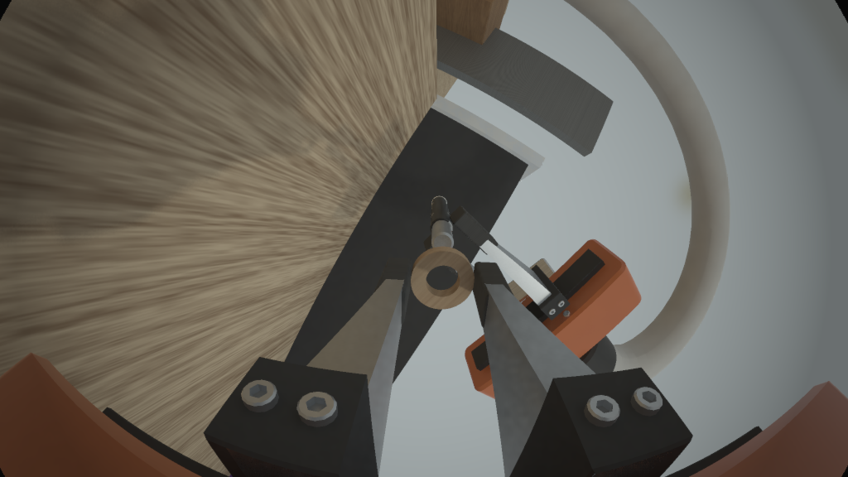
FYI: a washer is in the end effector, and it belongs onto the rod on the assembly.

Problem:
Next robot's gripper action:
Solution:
Tilt the washer's back end 3° left, pivoting on its leading end. Shift the washer 1.3 mm right and 9.1 mm closer to the camera. Then push it straight on.
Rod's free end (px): [442, 243]
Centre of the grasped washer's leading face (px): [441, 275]
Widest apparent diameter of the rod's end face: 18 px
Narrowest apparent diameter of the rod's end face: 17 px
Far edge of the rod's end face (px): [443, 251]
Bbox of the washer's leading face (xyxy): [411, 246, 471, 302]
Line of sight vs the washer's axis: 24°
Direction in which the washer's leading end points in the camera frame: [-0.01, -0.30, 0.95]
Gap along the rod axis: 15.2 mm
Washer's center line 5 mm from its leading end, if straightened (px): [442, 280]
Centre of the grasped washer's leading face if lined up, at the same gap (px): [443, 254]
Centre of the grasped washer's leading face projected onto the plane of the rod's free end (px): [441, 262]
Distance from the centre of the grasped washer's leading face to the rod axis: 9.2 mm
